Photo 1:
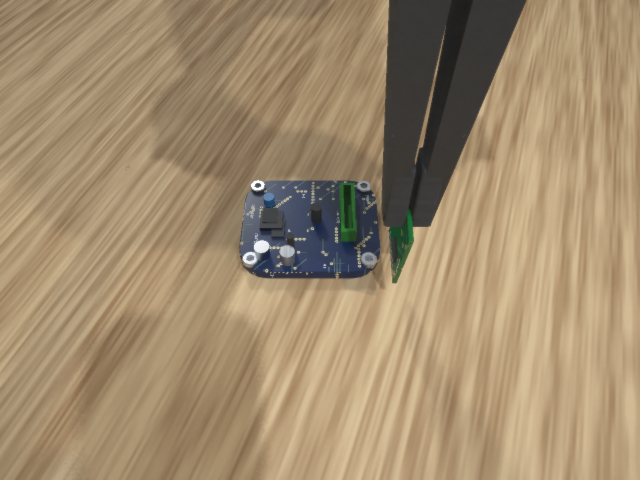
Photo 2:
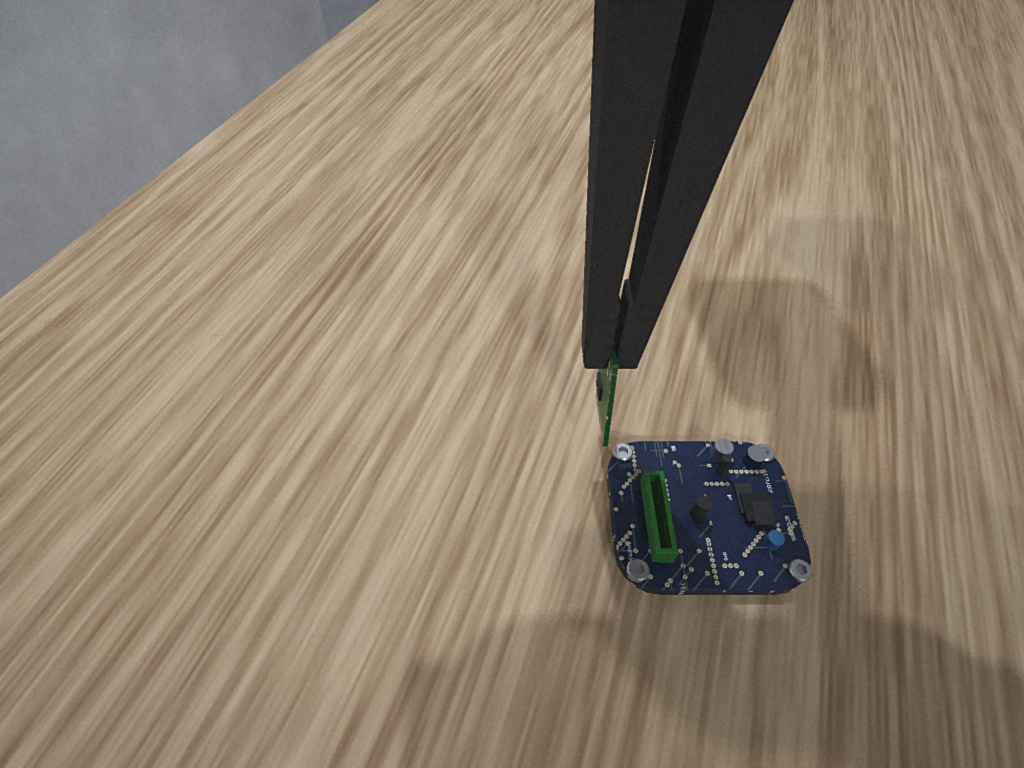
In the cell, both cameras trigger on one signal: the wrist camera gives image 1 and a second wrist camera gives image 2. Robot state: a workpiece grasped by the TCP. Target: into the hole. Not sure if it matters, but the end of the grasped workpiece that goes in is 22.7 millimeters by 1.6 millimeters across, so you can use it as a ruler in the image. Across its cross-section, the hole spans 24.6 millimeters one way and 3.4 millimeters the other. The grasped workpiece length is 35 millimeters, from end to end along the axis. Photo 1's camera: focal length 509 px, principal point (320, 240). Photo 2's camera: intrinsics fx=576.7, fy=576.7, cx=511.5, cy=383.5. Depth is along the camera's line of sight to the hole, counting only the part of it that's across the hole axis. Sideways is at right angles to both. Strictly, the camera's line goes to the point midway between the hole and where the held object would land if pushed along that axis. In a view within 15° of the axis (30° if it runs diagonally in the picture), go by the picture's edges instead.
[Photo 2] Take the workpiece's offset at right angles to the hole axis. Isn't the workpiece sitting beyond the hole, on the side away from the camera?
Yes

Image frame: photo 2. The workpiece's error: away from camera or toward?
Away from the camera.

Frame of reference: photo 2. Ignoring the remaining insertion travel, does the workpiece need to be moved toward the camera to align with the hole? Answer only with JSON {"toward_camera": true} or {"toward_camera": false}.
{"toward_camera": true}

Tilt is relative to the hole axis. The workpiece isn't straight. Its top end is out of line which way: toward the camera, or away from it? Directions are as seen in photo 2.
away

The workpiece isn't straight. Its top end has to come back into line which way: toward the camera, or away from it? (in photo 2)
toward

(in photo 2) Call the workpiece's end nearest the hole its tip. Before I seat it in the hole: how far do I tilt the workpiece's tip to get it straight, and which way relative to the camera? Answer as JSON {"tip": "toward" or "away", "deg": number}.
{"tip": "away", "deg": 8.2}

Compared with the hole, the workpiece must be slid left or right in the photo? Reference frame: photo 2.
Right

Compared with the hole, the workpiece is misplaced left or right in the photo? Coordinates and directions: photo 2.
Left

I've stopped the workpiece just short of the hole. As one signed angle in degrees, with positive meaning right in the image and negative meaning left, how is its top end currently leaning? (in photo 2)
-5.1°
